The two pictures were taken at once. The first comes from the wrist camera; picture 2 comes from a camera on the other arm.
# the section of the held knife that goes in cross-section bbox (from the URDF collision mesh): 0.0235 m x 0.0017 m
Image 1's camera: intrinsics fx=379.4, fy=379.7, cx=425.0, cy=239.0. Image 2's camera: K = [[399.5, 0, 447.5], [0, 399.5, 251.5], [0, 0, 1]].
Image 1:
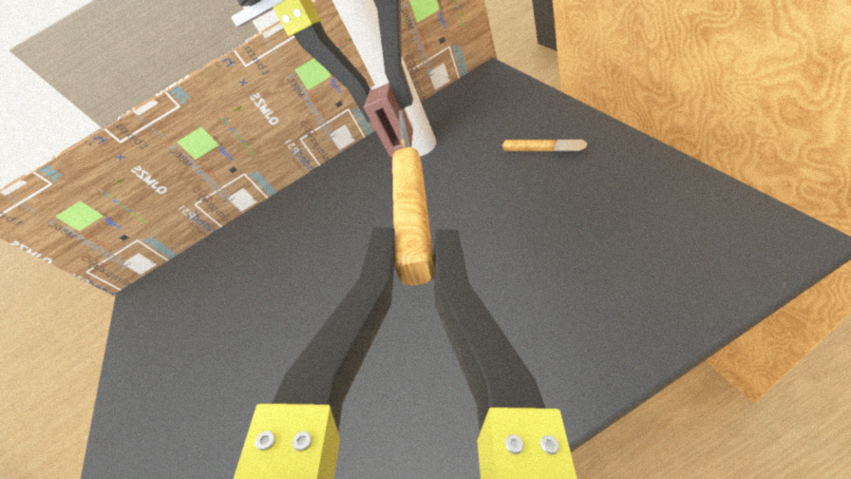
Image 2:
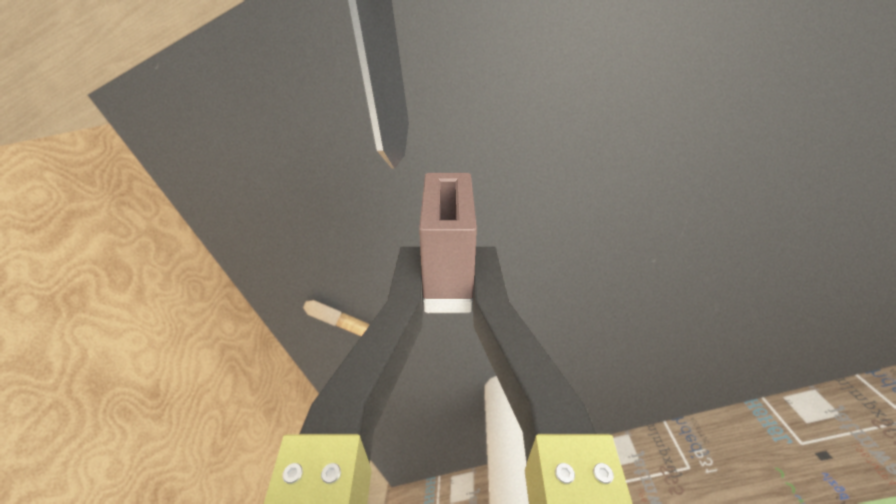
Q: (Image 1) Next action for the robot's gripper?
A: Tilt the held knife's tail end 5.2° left, pivoting on its tip. Roll it 12.4° counterclockwise, as seen from its tail end. Move the held knife 9 mm left and 13 mm away from the camera. Then push it straight in.

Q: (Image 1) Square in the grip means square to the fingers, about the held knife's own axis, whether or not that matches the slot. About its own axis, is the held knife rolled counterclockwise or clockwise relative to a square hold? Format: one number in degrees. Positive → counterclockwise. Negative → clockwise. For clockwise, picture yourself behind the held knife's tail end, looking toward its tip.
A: 12.7

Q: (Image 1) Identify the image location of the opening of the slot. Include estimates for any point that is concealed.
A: (388, 128)

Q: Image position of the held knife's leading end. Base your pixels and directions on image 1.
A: (404, 123)

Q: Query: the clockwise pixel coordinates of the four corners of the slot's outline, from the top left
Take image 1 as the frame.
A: (375, 111), (382, 108), (401, 144), (393, 147)

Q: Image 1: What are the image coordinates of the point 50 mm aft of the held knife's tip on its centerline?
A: (407, 165)

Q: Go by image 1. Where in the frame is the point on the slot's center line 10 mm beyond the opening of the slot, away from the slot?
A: (387, 135)

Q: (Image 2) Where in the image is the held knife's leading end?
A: (398, 162)

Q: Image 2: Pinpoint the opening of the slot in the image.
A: (447, 197)

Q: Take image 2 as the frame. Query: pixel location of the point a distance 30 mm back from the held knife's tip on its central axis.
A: (380, 51)

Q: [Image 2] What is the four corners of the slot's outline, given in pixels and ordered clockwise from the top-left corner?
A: (440, 179), (455, 179), (456, 219), (439, 219)

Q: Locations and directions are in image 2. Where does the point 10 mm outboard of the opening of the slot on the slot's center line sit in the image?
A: (447, 169)

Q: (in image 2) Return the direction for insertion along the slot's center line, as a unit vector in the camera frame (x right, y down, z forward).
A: [0.00, 0.81, 0.59]

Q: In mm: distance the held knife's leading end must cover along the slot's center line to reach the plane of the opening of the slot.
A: 15 mm

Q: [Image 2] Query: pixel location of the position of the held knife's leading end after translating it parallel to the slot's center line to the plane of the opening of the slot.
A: (401, 205)

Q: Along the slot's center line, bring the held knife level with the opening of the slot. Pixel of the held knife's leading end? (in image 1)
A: (405, 113)

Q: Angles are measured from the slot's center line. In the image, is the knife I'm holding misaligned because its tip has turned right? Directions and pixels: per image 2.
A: Yes

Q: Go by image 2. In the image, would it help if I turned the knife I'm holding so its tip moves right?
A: No
